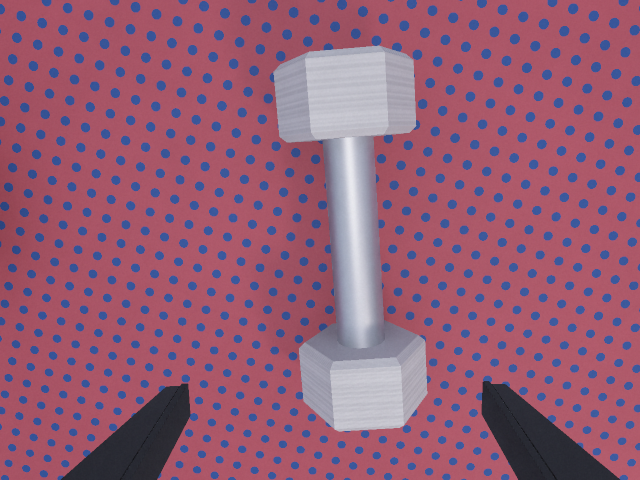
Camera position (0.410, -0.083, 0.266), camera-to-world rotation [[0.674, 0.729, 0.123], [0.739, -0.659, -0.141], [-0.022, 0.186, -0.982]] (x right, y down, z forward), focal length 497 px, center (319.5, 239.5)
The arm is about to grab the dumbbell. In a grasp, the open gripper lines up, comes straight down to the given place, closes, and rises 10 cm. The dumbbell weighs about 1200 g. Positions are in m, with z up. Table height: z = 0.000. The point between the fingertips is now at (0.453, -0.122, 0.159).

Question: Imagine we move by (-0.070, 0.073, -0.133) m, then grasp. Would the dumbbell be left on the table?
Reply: Yes

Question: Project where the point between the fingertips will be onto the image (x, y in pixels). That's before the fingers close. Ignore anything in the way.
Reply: (349, 50)

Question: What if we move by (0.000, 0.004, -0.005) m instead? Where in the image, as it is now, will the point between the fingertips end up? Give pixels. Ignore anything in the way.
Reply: (345, 379)

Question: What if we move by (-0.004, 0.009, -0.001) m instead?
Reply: (351, 358)
